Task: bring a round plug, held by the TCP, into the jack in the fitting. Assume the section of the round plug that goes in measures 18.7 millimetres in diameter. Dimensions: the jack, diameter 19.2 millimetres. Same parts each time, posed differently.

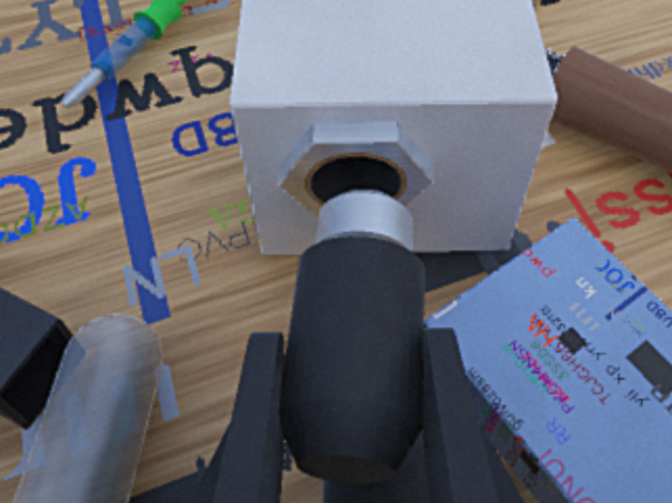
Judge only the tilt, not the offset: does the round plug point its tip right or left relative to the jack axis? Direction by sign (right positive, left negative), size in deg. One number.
5.5
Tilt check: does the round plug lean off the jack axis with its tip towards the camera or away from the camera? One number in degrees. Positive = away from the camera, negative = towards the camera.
0.3
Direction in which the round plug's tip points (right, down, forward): [0.06, -0.78, 0.63]

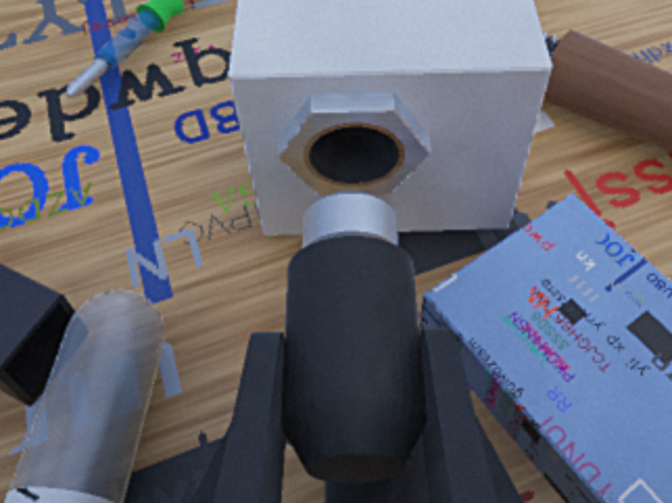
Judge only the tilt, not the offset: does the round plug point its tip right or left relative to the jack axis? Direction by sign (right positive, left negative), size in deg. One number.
-0.2
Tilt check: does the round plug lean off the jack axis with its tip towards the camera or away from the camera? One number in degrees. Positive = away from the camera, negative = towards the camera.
0.1
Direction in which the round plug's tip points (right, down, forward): [-0.04, -0.76, 0.65]

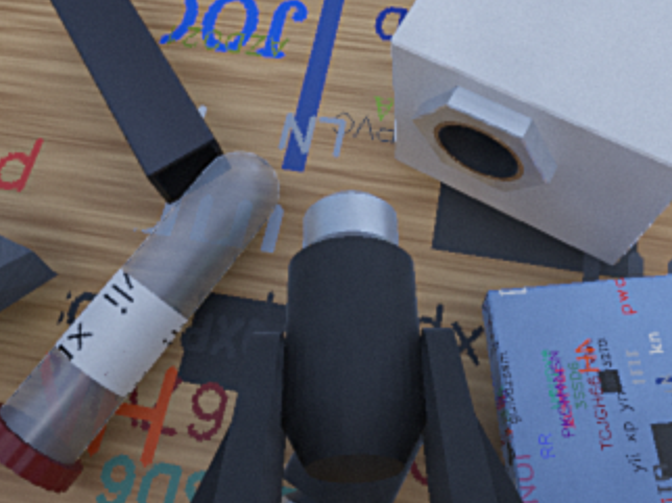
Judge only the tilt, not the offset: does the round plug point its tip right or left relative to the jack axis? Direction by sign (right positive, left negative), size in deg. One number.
-27.6
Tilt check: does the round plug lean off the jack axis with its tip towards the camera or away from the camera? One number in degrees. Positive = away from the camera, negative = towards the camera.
21.7
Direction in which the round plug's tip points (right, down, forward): [-0.03, -0.77, 0.64]

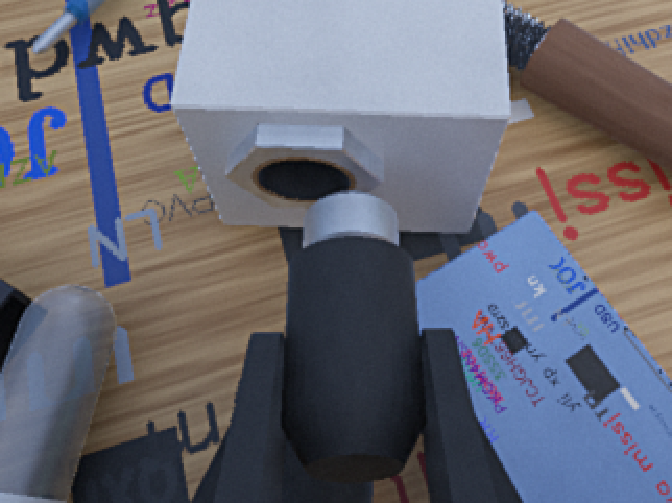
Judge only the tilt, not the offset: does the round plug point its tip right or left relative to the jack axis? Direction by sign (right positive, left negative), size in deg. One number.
-2.8
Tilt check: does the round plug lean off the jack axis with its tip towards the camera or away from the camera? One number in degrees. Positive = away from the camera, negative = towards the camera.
11.0
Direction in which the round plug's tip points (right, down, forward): [-0.03, -0.77, 0.64]

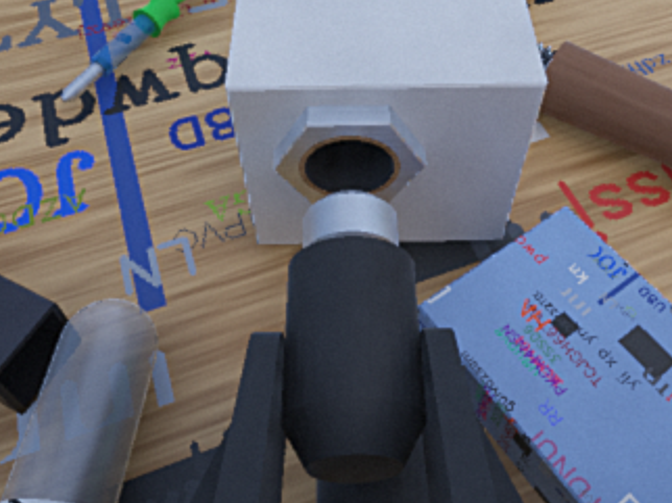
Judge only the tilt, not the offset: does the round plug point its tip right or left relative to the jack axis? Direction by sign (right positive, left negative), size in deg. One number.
0.0
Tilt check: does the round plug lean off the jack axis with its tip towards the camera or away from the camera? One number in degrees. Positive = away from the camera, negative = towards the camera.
0.0
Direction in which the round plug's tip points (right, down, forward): [-0.03, -0.77, 0.64]

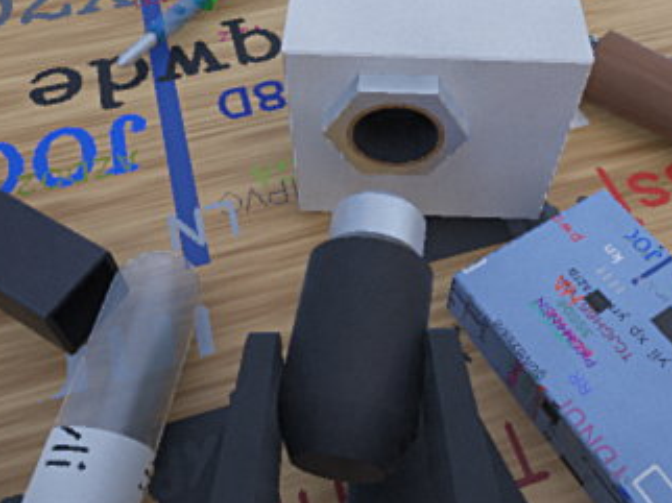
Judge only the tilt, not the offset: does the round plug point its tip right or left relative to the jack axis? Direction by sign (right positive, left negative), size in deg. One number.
6.5
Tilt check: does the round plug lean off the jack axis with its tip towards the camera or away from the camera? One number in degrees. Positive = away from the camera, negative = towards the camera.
-1.2
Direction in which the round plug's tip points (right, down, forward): [0.15, -0.77, 0.62]

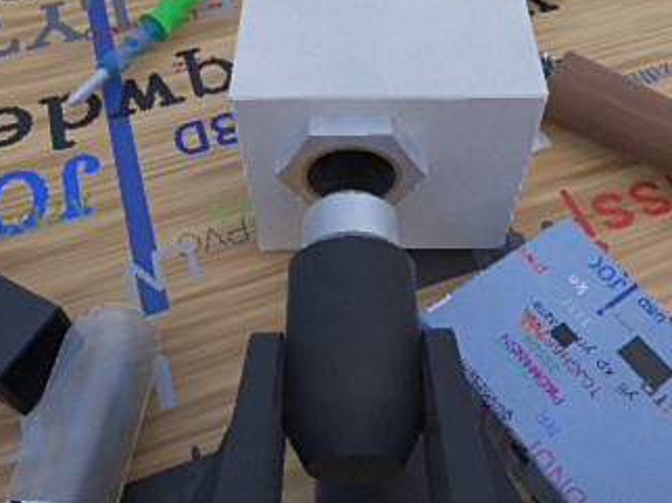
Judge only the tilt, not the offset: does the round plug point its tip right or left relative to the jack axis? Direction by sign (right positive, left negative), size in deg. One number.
-0.8
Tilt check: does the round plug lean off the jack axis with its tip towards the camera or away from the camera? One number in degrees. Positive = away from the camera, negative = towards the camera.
0.0
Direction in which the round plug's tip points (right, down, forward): [-0.03, -0.77, 0.64]

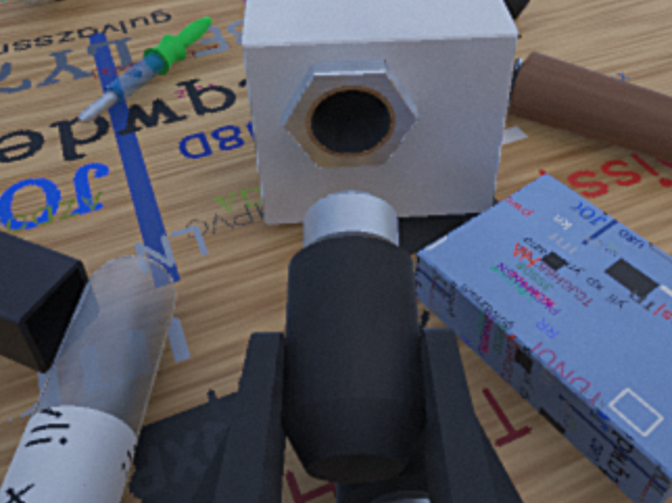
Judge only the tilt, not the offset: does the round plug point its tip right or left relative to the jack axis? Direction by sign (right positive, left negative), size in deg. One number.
3.2
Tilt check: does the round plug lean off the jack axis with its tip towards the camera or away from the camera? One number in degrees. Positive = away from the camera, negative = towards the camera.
-11.3
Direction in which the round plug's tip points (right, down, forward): [-0.03, -0.77, 0.64]
